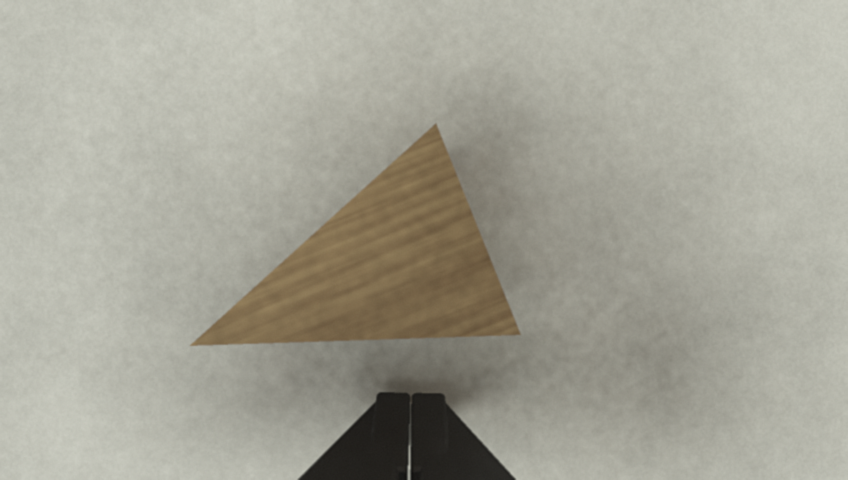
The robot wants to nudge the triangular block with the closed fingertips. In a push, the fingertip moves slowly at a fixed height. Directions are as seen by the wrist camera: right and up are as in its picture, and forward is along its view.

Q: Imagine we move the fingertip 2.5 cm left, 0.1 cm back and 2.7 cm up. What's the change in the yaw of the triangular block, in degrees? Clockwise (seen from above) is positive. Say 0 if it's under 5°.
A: 29

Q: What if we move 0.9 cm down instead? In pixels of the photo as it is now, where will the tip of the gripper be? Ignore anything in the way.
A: [410, 466]
